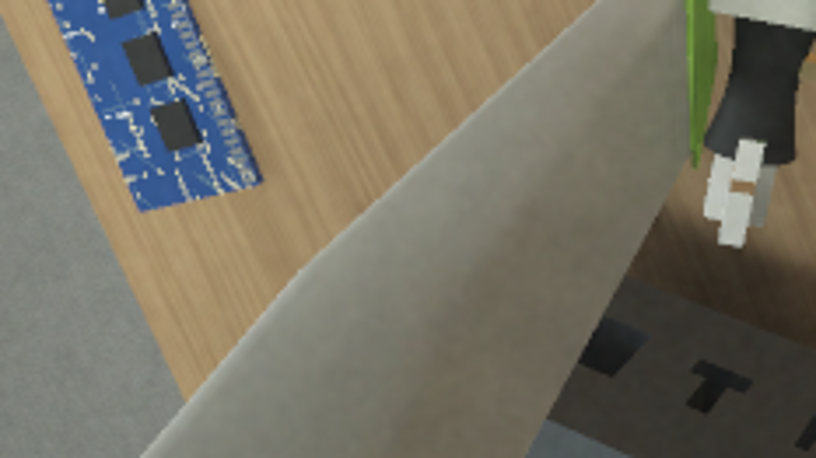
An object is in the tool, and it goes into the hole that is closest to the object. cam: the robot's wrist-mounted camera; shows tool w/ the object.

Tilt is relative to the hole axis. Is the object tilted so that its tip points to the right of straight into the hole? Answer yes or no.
no

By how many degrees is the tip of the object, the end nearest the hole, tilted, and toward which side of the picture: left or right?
6° to the left

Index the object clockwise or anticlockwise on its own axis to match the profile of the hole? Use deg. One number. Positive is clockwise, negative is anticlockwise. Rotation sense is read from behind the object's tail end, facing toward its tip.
24

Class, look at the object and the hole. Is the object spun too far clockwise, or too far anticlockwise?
anticlockwise

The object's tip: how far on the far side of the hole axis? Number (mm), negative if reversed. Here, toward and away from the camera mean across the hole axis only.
1.8

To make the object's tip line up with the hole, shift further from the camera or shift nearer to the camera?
Nearer

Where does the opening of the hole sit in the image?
[711, 389]

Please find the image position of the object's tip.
[732, 228]

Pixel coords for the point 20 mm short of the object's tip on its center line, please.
[763, 81]

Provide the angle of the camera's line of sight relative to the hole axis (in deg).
48

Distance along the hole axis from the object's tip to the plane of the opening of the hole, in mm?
22.7 mm

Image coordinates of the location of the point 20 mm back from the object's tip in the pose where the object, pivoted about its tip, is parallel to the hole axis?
[745, 83]

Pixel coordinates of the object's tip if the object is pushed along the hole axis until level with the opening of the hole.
[718, 379]
